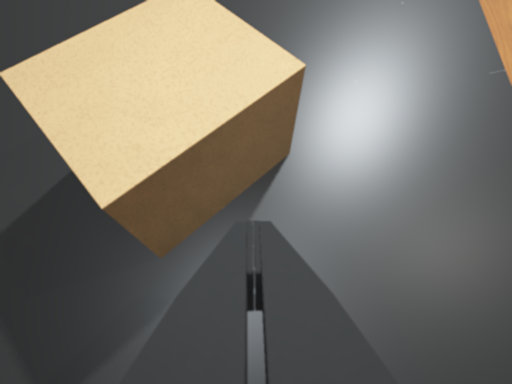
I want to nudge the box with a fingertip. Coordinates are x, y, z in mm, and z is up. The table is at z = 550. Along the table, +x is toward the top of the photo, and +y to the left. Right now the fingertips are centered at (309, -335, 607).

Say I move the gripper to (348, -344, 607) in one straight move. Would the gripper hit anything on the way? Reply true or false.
false

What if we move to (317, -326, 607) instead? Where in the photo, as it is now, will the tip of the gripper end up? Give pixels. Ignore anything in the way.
(228, 217)
